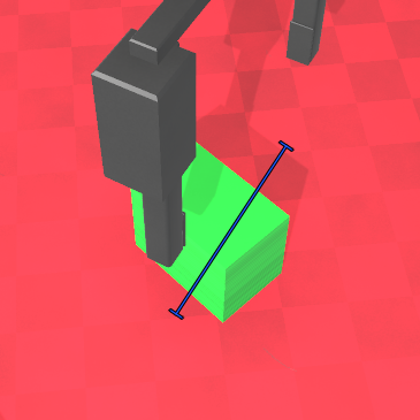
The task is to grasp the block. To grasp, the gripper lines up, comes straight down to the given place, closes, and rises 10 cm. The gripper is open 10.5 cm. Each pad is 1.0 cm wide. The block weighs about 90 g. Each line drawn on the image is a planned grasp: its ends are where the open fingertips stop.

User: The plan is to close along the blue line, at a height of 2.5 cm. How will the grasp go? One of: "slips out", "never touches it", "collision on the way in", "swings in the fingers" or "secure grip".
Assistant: secure grip
